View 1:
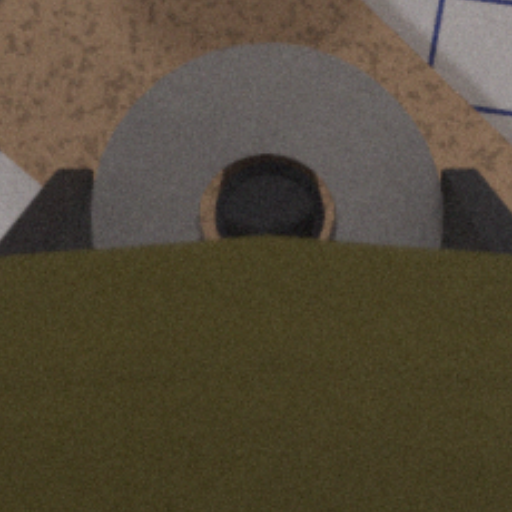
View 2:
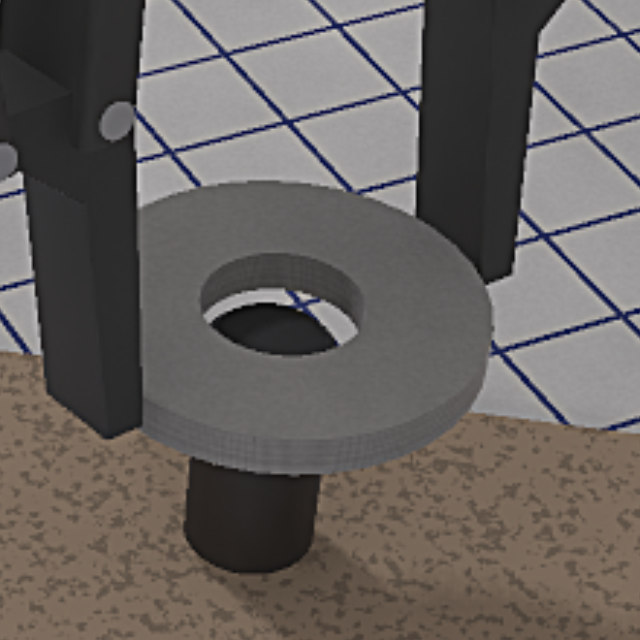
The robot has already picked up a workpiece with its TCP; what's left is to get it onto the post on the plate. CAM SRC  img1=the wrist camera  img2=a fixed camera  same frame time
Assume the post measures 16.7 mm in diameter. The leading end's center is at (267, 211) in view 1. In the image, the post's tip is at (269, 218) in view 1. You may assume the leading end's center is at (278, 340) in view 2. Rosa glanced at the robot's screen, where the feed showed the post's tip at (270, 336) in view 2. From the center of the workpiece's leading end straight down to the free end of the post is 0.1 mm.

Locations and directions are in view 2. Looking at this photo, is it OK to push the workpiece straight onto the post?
Yes. It's lined up and straight, so push it straight on.
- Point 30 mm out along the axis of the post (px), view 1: (270, 292)
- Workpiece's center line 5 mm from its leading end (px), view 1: (267, 221)
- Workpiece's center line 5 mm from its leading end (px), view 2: (282, 307)
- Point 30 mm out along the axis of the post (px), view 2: (293, 134)
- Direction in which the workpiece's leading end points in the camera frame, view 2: [0.01, 0.74, 0.67]
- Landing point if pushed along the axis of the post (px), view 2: (278, 341)
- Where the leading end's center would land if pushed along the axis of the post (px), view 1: (267, 211)
